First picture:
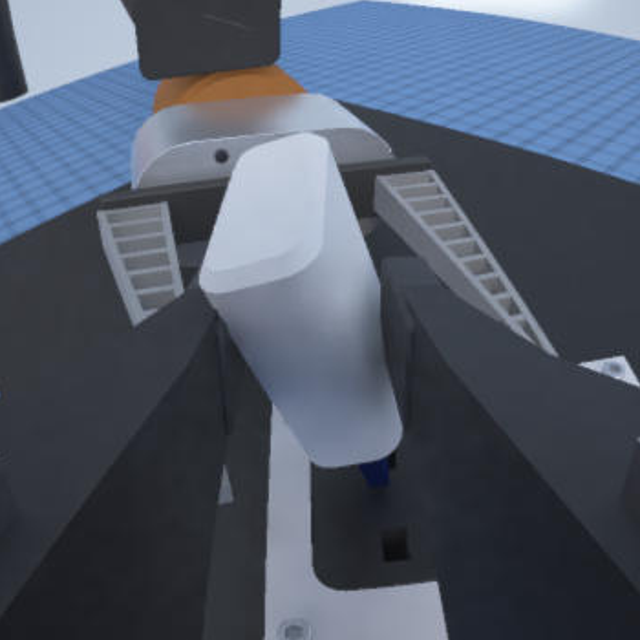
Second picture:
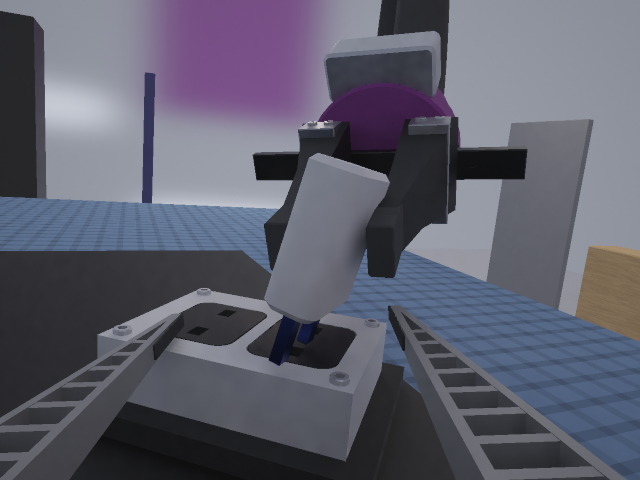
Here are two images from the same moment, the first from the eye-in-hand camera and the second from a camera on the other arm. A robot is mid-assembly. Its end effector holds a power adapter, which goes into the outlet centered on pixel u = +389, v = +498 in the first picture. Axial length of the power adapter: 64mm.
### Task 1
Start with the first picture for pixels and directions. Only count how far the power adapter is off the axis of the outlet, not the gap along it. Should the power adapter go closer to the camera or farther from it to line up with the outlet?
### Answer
Closer
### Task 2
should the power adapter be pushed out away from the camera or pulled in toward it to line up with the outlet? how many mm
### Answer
pulled in toward the camera, 16 mm
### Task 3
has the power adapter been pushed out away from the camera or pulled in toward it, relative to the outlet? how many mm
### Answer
pushed out away from the camera, 16 mm
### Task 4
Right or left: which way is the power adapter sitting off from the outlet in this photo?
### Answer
left
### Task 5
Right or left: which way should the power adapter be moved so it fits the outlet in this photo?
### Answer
right
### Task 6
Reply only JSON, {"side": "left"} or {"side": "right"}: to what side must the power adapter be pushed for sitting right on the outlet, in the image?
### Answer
{"side": "right"}
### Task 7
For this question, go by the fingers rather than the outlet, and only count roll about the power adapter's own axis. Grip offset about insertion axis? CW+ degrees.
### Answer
+3.2°
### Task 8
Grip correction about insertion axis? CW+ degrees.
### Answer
-3.2°
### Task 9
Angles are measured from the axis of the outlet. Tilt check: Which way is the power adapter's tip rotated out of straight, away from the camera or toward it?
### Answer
The tip is rotated 3.2° away from the camera.
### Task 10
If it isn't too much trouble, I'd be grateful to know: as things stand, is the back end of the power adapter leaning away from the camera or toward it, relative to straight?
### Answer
Toward
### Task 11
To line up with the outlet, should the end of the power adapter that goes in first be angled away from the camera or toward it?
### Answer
toward
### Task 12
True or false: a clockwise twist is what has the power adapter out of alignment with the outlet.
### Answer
True
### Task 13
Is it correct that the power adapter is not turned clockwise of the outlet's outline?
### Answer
No
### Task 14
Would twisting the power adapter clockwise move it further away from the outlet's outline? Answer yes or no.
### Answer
Yes
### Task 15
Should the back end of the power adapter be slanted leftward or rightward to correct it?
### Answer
It should be slanted rightward.
